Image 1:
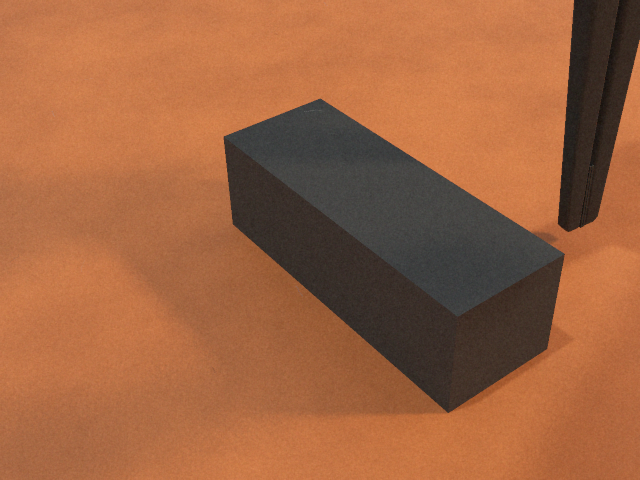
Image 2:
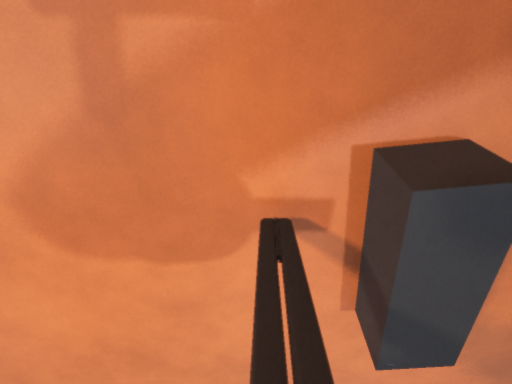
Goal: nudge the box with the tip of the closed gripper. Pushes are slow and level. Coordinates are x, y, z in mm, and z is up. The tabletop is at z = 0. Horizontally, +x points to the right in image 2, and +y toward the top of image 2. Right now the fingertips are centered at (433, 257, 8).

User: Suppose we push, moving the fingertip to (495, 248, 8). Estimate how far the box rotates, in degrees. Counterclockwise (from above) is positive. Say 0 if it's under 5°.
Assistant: -20

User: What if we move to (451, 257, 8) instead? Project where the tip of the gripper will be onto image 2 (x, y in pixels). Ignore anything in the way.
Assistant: (315, 221)

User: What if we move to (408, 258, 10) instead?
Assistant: (219, 222)
